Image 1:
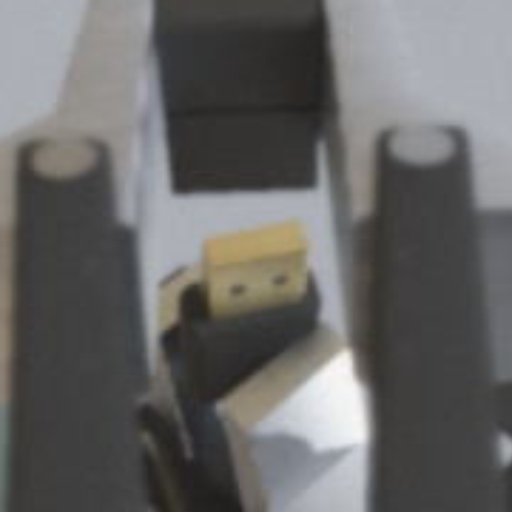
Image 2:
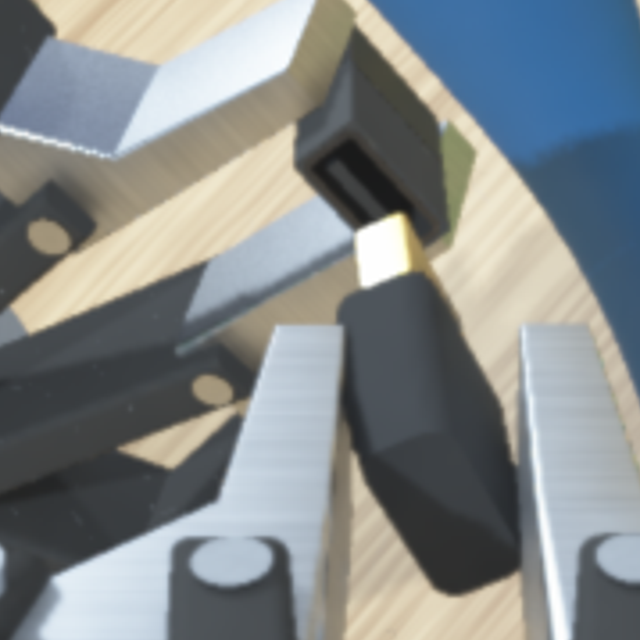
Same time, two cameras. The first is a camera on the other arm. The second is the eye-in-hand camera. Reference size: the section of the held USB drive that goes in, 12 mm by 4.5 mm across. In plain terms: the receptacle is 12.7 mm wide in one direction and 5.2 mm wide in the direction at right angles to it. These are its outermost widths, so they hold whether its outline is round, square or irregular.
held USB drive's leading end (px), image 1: (256, 243)
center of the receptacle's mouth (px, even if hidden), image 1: (243, 163)
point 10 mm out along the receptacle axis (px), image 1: (245, 218)
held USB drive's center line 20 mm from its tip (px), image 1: (247, 330)
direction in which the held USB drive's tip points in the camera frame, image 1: [0.06, -0.65, -0.76]
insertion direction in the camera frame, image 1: [-0.01, -0.65, -0.76]
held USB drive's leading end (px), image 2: (409, 277)
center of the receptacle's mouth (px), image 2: (372, 198)
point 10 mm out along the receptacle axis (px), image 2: (374, 249)
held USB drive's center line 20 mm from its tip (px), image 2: (430, 423)
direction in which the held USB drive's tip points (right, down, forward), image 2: [-0.09, -0.62, 0.78]
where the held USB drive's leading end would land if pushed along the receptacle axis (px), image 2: (401, 162)
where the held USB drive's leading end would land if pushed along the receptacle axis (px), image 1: (253, 128)
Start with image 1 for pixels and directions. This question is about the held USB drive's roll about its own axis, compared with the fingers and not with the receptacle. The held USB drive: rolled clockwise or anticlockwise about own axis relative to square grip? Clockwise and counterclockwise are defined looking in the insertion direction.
anticlockwise
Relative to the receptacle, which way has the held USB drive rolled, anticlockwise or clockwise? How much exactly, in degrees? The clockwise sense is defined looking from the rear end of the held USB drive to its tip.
clockwise, 14°
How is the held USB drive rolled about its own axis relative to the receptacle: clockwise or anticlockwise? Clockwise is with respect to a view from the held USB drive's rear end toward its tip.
clockwise
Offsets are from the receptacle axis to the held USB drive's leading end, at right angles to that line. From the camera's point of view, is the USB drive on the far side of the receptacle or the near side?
The far side
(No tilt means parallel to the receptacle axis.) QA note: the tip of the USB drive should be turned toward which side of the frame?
Left
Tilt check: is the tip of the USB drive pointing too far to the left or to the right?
right
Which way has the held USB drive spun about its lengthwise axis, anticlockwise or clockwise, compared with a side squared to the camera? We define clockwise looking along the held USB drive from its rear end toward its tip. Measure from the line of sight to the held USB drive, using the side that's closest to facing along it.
clockwise
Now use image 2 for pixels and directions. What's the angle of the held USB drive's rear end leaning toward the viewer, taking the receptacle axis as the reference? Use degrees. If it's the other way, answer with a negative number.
-3
